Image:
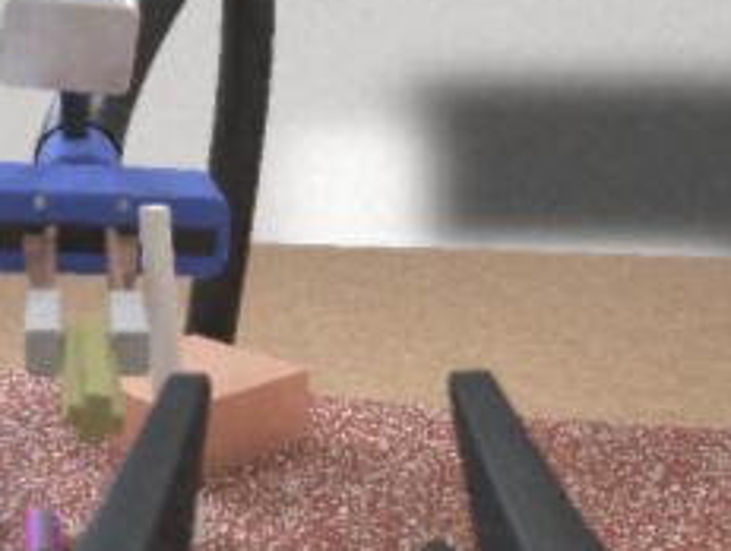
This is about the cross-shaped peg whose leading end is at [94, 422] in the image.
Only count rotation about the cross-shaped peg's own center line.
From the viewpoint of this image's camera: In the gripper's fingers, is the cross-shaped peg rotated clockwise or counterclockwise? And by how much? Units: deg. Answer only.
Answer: Clockwise, 12 deg

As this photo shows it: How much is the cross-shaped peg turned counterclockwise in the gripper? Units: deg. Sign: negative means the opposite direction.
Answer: -12
